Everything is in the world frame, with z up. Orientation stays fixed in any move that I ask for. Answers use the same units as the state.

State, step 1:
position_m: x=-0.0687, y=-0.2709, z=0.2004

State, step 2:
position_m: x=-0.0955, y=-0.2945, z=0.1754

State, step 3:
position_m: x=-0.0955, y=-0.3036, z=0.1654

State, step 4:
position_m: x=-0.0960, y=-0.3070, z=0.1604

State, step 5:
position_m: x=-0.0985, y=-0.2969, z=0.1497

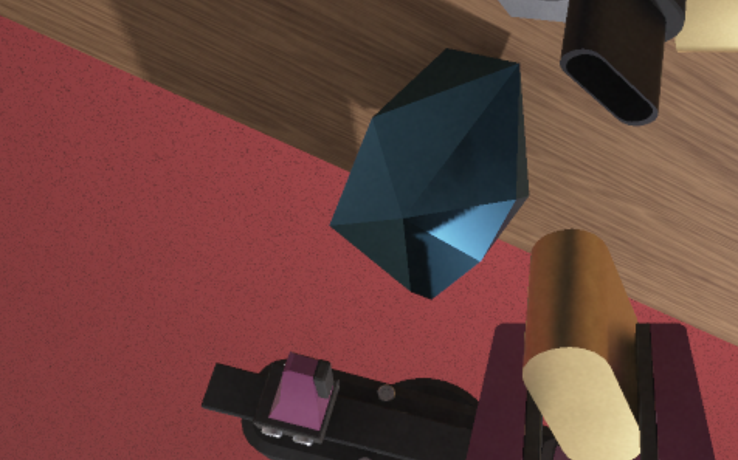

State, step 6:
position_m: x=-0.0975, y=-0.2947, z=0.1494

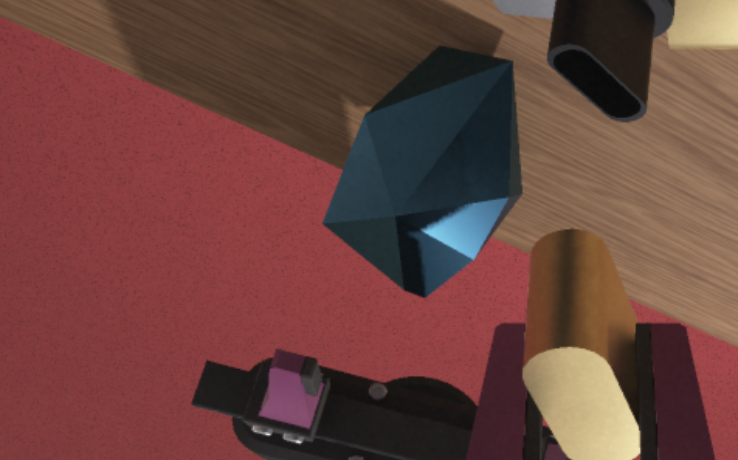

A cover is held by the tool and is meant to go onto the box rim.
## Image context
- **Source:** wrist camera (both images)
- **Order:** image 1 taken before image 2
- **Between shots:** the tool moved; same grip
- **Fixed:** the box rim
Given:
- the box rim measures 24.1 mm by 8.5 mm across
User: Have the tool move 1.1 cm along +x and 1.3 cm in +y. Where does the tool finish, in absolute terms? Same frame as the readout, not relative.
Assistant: x=-0.0865, y=-0.2817, z=0.1494
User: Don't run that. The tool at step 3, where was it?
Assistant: x=-0.0955, y=-0.3036, z=0.1654
